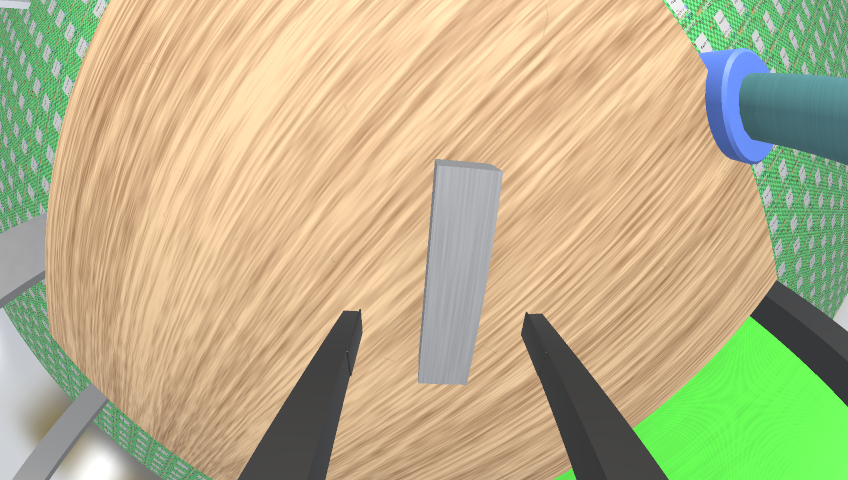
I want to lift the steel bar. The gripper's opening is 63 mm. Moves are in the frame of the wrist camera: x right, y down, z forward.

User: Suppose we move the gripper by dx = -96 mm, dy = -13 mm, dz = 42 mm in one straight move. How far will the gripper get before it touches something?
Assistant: All the way
